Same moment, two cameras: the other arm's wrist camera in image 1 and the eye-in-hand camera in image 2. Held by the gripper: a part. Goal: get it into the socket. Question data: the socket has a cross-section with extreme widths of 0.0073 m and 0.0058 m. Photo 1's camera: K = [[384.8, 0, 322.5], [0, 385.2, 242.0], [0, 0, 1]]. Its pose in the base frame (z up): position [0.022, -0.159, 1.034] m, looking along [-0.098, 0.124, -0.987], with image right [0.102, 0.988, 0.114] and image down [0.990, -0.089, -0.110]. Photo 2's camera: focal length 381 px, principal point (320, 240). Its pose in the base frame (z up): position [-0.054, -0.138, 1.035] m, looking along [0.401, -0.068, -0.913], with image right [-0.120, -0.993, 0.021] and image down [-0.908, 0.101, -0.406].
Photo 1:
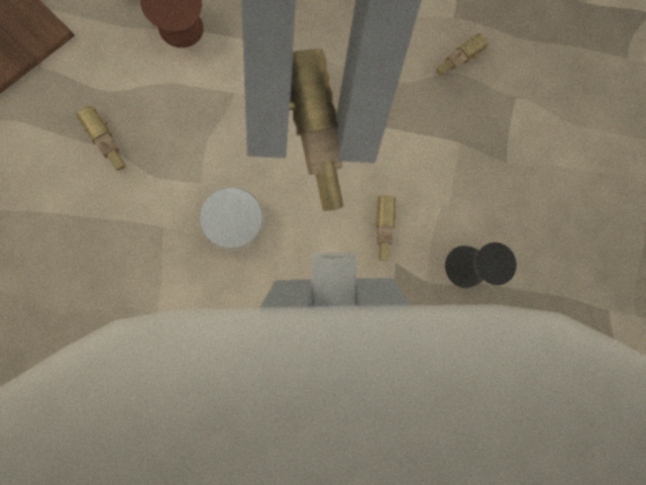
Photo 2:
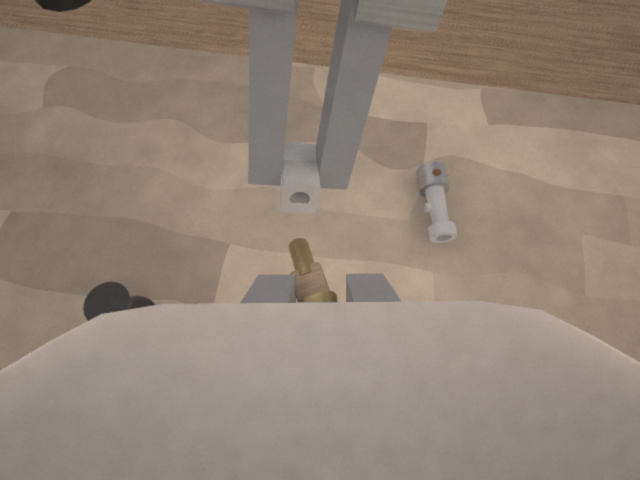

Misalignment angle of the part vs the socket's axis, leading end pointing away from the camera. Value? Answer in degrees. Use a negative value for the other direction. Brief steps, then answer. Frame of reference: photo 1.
If it were straight, the part would be seen about 87° from end-on
It's seen about 82° from end-on
Its rear end leans 87 - 82 = 5° towards the camera, so its leading end points away from the camera
So: 5
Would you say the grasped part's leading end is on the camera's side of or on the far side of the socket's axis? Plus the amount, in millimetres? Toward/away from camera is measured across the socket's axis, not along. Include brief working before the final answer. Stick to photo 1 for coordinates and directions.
Photo 1: leading end at (333, 208), socket at (333, 256)
Photo 2: leading end at (298, 244), socket at (299, 199)
Let g be the gap along the axis, d the offset away from photo 1's camera, and s the offset to the right in photo 1
s ≈ 0.3 mm
In photo 1 it looks 15.4 mm out along the axis: 0.99 g + 0.17 d = 15.4
In photo 2 it looks 15.7 mm out along the axis: 0.72 g + 0.69 d - 0.1 s = 15.7
Solving: g = 14.2 mm, d = 8.0 mm
So: Far side, 8.0 mm
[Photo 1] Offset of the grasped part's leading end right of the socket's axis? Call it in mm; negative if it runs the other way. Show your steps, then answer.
Leading end at (333, 208), socket at (333, 256)
Gap along the axis ≈ 14.3 mm
Pushed straight in, it lands at (334, 252)
Its miss has a component of 0.9 px right
Scale that way ≈ 3.12 px/mm
Offset = 0.9 / 3.12 = 0.3 mm
So: 0.3
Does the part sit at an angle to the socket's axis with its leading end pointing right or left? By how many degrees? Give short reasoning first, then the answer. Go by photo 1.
Leading end at (333, 208)
30 mm back along its center line: (314, 114)
If it were straight, that would be at (331, 113)
The difference has a component of 17.0 px left
At about 3.2 px/mm, that's 17.0 / 3.2 = 5.3 mm
Its rear end leans asin(5.3 / 30) = 10° that way, so its leading end points right
So: Right, 10 deg
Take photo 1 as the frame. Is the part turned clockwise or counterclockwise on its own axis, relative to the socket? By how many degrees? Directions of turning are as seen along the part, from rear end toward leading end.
Counterclockwise, 24 deg
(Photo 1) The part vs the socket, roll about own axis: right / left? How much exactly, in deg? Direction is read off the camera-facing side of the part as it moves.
Right, 24 deg
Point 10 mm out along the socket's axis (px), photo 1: (332, 224)
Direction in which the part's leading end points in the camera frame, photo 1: [0.20, 0.96, 0.22]
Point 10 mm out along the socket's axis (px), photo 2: (300, 220)
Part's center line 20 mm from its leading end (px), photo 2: (312, 290)
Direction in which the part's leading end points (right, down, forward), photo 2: [-0.26, -0.72, 0.64]
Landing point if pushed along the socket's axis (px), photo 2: (296, 214)
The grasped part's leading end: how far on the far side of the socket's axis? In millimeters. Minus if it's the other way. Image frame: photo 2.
7.8
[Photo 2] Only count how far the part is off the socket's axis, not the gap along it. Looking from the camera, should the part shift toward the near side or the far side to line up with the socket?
Near side
